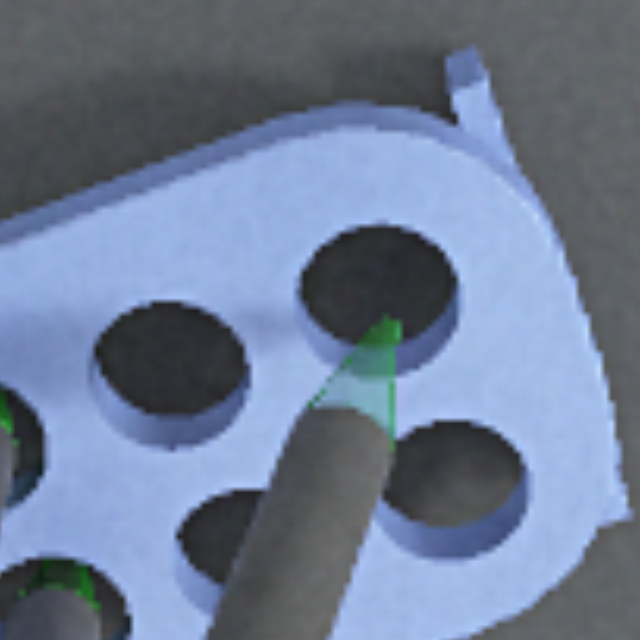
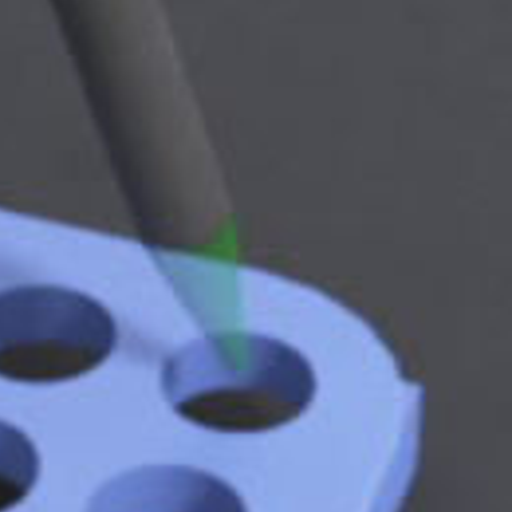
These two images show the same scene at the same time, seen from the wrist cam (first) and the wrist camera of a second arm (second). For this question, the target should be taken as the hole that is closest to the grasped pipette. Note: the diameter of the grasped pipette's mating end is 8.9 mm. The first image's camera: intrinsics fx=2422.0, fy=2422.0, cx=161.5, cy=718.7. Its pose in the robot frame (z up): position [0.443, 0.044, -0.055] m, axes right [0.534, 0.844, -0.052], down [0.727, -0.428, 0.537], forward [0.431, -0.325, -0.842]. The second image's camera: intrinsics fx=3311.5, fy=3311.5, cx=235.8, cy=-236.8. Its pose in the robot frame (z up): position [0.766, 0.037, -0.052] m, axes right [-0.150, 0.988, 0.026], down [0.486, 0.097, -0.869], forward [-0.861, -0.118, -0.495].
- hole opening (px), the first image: (378, 303)
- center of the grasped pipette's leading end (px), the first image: (387, 325)
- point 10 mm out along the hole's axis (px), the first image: (380, 348)
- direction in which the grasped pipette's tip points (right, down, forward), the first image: [0.28, -0.67, 0.69]
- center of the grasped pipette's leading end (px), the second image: (238, 369)
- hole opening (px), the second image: (238, 381)
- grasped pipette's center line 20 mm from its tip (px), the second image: (179, 207)
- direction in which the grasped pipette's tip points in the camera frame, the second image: [0.27, 0.84, 0.47]
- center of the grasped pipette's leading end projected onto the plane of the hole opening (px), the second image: (237, 390)
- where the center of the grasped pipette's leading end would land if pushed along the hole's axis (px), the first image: (386, 313)

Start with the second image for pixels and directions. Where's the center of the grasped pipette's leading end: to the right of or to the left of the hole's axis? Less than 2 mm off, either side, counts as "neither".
neither

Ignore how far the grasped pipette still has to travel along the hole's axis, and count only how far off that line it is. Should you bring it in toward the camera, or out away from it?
Out away from it

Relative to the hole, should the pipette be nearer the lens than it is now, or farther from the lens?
Farther

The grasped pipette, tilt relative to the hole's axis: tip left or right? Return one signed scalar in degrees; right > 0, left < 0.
17

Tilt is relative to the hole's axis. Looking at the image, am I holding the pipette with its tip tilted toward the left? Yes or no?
No

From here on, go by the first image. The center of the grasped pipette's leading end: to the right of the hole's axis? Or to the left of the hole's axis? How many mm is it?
1 mm right

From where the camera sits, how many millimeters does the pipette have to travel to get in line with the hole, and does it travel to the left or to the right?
1 mm, to the left
